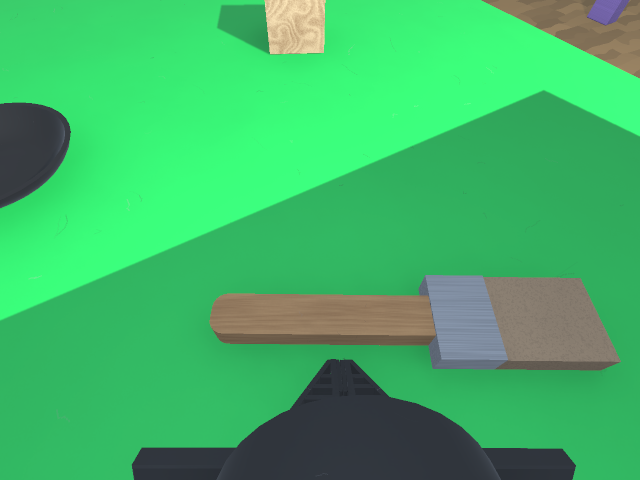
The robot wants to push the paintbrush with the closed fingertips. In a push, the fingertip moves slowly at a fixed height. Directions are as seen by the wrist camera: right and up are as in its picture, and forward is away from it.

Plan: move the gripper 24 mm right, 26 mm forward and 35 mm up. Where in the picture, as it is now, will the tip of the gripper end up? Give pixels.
(388, 270)

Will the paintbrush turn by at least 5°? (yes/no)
yes

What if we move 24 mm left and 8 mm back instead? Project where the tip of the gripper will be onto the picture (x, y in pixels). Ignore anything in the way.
(276, 371)

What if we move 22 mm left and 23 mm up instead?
(285, 305)

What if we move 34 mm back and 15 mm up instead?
(345, 355)
